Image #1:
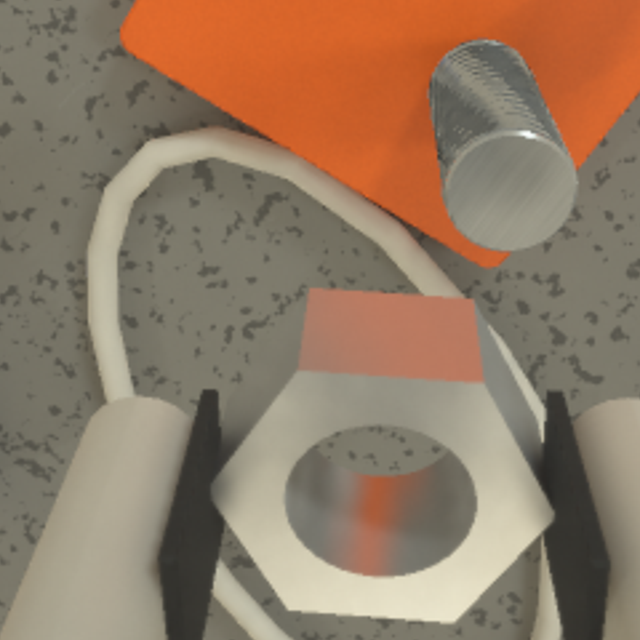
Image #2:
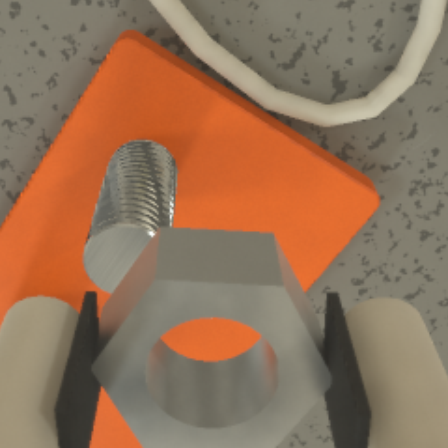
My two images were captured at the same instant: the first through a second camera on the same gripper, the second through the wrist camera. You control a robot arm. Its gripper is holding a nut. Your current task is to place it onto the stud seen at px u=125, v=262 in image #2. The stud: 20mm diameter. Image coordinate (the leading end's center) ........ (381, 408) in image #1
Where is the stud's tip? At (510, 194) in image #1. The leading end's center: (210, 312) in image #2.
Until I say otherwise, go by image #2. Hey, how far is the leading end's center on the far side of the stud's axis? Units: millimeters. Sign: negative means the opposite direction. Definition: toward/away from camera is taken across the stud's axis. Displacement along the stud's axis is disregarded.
-14.2

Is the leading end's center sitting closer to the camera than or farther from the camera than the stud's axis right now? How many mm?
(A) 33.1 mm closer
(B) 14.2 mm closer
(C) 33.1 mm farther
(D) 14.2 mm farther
B

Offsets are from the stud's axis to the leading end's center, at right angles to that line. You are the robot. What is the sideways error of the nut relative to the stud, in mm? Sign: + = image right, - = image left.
+17.3 mm

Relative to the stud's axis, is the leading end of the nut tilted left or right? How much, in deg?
Left, 1 degree
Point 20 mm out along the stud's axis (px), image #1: (528, 255)
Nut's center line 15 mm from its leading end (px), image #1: (380, 491)
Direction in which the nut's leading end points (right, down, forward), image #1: [0.06, -0.43, 0.90]
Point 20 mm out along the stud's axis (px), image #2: (115, 314)
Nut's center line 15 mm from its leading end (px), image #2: (211, 366)
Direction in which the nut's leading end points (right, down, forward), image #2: [0.03, -0.38, 0.93]
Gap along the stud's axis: 36.6 mm
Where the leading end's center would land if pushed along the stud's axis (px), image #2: (209, 213)
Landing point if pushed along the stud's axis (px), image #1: (381, 269)
